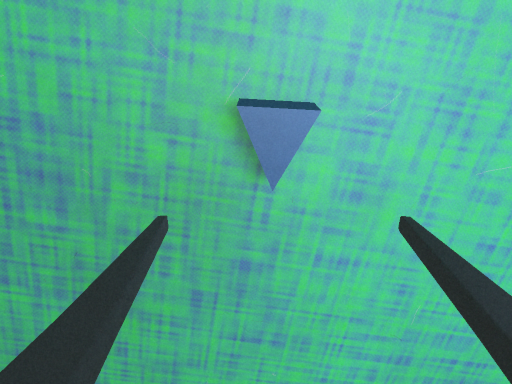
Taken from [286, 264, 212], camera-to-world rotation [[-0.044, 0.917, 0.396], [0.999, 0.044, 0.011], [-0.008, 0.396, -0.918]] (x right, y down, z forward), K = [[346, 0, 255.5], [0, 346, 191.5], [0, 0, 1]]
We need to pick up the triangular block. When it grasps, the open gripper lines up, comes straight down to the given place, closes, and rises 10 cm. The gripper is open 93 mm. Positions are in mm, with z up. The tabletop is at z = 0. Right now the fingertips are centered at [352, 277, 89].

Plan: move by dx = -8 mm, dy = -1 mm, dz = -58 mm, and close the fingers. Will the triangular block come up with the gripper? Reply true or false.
false

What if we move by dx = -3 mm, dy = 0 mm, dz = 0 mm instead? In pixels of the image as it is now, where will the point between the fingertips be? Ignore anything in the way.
[283, 215]

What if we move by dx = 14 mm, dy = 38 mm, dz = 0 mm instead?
[370, 255]
